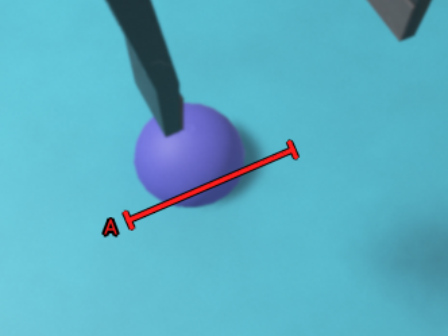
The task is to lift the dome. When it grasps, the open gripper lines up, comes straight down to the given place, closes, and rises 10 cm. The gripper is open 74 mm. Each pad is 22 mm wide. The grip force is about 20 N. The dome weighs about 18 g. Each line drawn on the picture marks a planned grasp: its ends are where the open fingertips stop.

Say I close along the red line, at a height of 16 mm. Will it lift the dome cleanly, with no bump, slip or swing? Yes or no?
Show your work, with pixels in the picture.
Open fingertips: [128, 220] and [292, 149]
Way in: clear.
The fingers overlap it by 4 mm from their tips.
They meet a corner or a slope.
That's too steep for friction to hold.
Answer: No
